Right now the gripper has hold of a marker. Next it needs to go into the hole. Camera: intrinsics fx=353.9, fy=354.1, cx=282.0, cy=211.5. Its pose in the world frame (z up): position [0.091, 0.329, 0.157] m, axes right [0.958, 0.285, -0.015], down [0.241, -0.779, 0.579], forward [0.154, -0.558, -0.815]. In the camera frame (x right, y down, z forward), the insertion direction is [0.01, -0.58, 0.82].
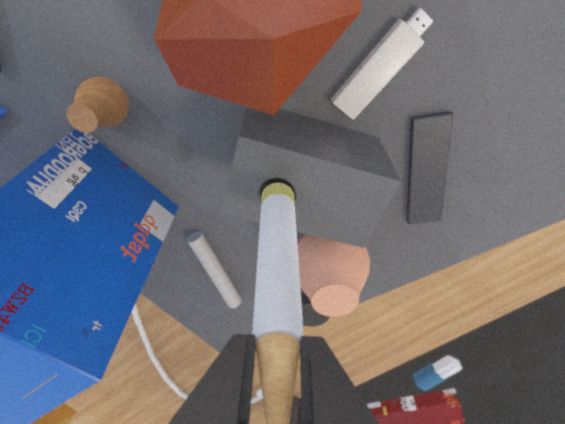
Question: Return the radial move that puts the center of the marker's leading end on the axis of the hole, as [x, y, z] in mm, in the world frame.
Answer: [-0.1, -1.0, 0.0]
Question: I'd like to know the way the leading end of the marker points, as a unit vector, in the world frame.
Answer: [-0.02, -0.01, -1.00]
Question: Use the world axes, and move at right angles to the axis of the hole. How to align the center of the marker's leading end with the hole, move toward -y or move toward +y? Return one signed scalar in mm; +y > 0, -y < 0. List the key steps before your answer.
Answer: Move to the right ≈ -0.3 mm, along [0.97, 0.24, 0.00]
Move away from the viewer ≈ 0.9 mm, along [0.24, -0.97, 0.00]
y: -0.3 × 0.24 + 0.9 × -0.97 = -0.9 mm
Answer: -0.9
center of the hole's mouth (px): (277, 194)
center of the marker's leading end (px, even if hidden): (277, 195)
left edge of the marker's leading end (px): (264, 194)
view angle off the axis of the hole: 33 degrees
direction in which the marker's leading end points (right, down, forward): [-0.01, -0.58, 0.81]
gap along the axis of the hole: 1.9 mm
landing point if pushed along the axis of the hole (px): (278, 192)
